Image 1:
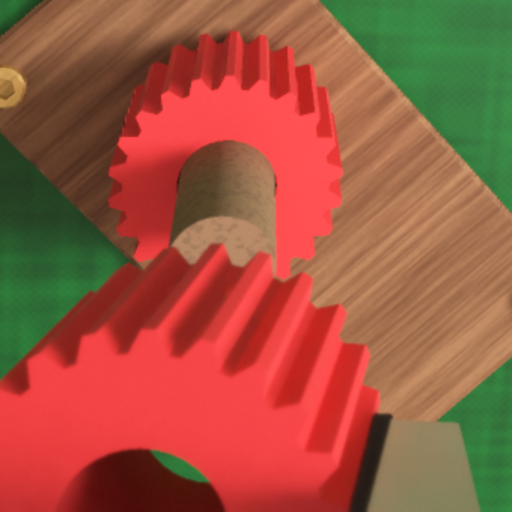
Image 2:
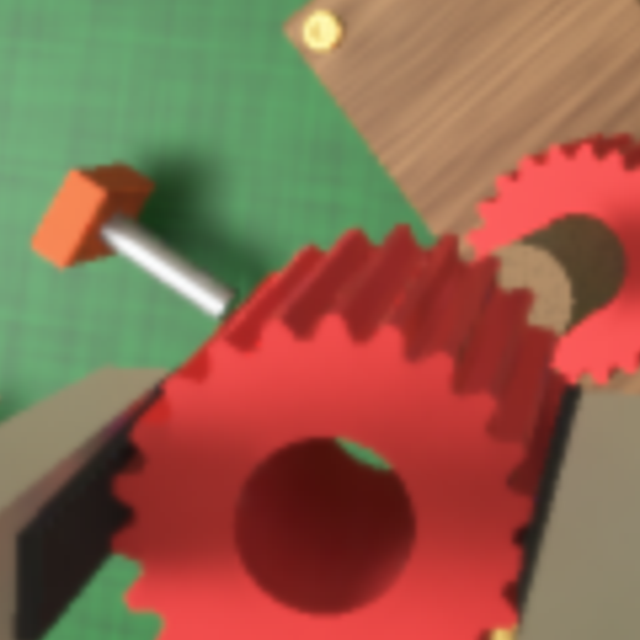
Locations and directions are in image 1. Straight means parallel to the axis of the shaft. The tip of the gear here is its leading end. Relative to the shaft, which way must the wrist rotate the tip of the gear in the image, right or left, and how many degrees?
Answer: Left, 11 degrees
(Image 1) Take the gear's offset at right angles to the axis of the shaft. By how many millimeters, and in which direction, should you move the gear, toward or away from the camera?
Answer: 2 mm away from the camera
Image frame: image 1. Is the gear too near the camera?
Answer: Yes
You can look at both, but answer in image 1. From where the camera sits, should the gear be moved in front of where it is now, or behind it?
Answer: behind
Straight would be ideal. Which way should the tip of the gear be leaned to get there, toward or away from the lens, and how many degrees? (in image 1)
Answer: Toward the lens, 7°
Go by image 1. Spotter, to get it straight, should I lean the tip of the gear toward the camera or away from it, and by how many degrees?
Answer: Toward the camera, 7°
